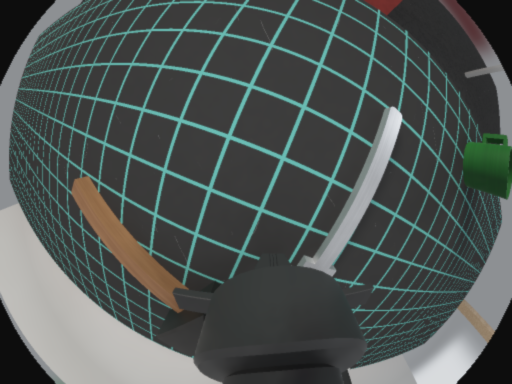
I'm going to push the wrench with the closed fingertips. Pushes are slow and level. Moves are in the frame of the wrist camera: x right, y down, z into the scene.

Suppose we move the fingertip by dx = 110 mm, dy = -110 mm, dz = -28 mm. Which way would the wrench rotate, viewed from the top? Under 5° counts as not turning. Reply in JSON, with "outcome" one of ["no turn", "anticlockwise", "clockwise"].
{"outcome": "clockwise"}

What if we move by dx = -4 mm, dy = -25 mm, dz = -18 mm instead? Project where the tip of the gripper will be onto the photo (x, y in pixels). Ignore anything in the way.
[269, 233]
